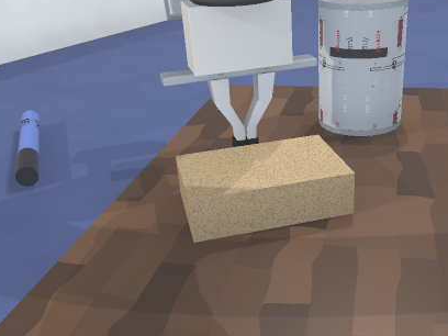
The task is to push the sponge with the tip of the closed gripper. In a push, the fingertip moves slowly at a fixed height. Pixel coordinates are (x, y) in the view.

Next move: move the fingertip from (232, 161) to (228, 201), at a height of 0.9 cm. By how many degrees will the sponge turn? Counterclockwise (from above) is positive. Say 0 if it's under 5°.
32
